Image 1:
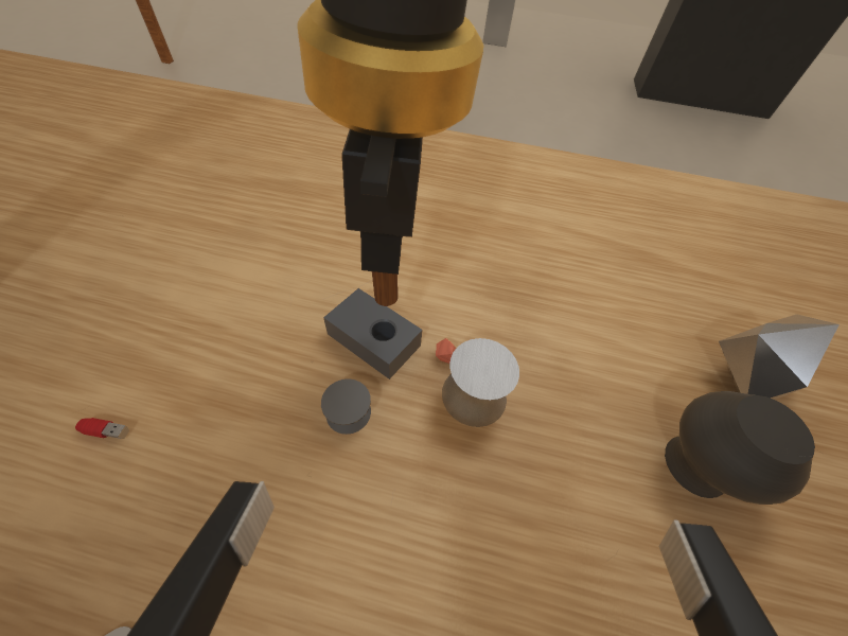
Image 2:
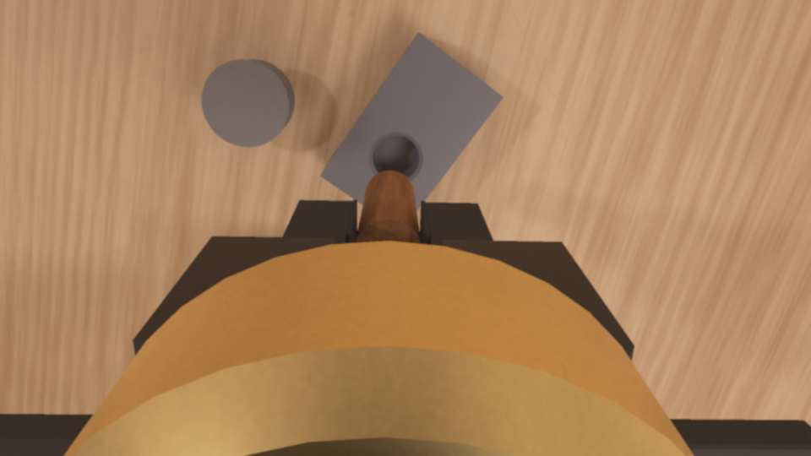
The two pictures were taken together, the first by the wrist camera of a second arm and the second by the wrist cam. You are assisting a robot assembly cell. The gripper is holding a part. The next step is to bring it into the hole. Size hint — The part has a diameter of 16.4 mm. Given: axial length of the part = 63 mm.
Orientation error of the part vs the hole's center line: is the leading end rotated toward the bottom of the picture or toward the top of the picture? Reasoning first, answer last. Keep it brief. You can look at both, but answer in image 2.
Leading end at (389, 194)
50 mm back along its center line: (388, 237)
If it were straight, that would be at (389, 242)
The difference has a component of 5.7 px toward the top of the picture
At about 3.65 px/mm, that's 5.7 / 3.65 = 1.6 mm
Its back end leans asin(1.6 / 50) = 2° that way, so its leading end points toward the bottom of the picture
Answer: Down
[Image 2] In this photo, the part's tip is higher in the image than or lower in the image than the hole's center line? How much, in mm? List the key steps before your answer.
Leading end at (389, 194), hole at (396, 159)
Gap along the axis ≈ 43.7 mm
Pushed straight in, it lands at (390, 167)
Its miss has a component of 8.0 px toward the bottom of the picture
Scale that way ≈ 2.42 px/mm
Offset = 8.0 / 2.42 = 3.3 mm
Answer: 3.3 mm lower
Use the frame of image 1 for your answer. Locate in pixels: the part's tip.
(386, 297)
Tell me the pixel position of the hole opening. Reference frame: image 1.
(383, 329)
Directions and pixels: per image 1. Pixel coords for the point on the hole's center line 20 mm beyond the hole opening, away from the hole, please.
(382, 314)
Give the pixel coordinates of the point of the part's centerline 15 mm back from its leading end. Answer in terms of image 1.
(385, 282)
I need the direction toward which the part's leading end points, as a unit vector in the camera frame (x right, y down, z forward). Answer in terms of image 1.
[-0.03, 0.60, 0.80]
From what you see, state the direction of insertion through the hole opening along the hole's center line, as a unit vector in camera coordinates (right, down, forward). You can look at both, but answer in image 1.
[-0.06, 0.60, 0.80]
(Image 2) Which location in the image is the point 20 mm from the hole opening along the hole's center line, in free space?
(396, 169)
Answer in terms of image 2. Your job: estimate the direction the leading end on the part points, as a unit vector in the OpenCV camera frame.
[-0.02, -0.28, 0.96]
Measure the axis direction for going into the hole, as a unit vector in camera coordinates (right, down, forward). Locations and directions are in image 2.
[-0.02, -0.31, 0.95]
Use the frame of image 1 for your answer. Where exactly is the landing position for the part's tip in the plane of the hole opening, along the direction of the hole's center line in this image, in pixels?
(387, 332)
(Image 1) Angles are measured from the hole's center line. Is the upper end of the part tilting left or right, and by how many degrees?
Left, 2 degrees
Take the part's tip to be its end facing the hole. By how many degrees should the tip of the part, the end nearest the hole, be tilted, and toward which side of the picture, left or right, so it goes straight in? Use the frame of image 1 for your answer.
2° to the left
